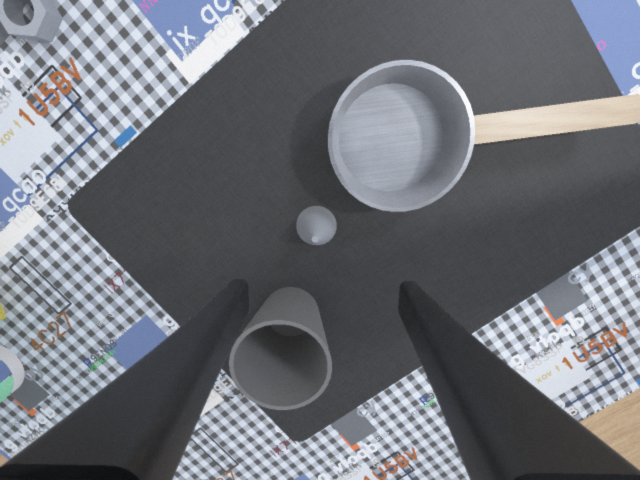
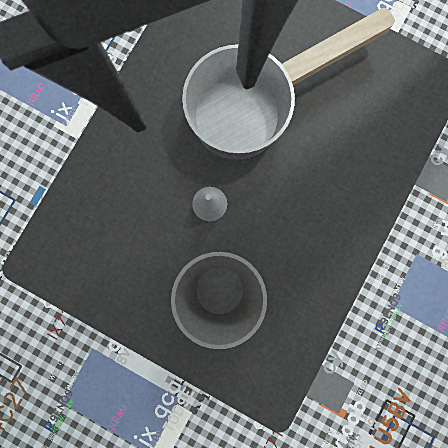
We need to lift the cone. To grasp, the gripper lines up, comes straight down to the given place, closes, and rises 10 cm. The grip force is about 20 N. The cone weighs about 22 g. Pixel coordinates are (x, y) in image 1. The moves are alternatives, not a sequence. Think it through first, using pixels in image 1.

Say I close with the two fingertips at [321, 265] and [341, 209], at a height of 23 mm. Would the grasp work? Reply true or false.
Way in: clear.
The fingers overlap it by 12 mm from their tips.
They only catch its edge, so the first finger pushes it aside.
Answer: false

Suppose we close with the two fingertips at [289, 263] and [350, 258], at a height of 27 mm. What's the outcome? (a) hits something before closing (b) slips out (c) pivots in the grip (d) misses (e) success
Way in: clear.
Between the pads: nothing. They close 10 mm to the side of it.
Answer: d

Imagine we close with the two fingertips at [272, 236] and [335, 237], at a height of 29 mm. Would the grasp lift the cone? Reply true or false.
Way in: clear.
The fingers overlap it by 21 mm from their tips.
Width at the pads: 19 mm
Once gripped, the pads press on it about 20° from head-on.
Weight: about 22 g
Center of mass: [316, 229], 3 mm horizontally from the middle of where it's gripped
The pads can hold that.
Answer: true

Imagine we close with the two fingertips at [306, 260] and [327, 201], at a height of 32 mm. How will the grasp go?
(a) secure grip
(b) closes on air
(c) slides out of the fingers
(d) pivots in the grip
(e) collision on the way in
Way in: clear.
The fingers overlap it by 18 mm from their tips.
Width at the pads: 17 mm
Once gripped, the pads press on it about 20° from head-on.
Weight: about 22 g
Center of mass: [316, 229], 0 mm horizontally from the middle of where it's gripped
The pads can hold that.
Answer: a

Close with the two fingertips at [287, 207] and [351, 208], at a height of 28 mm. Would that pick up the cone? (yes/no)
Way in: clear.
Between the pads: nothing. They close 6 mm to the side of it.
Answer: no
